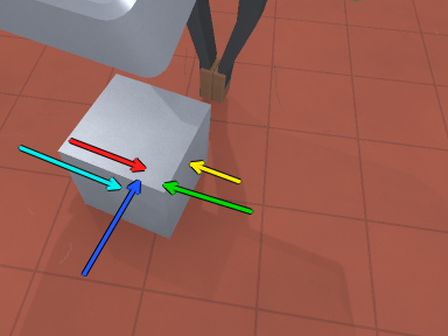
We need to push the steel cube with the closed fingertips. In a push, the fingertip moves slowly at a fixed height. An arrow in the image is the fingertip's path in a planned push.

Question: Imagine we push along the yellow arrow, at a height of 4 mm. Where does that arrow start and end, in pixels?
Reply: From [239, 181] to [192, 164]

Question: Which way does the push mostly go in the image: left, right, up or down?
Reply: left

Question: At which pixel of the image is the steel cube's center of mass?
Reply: [143, 158]

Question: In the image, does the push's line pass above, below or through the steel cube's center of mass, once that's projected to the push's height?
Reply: Above it

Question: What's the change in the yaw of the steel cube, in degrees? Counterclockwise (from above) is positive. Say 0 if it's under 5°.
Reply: 20
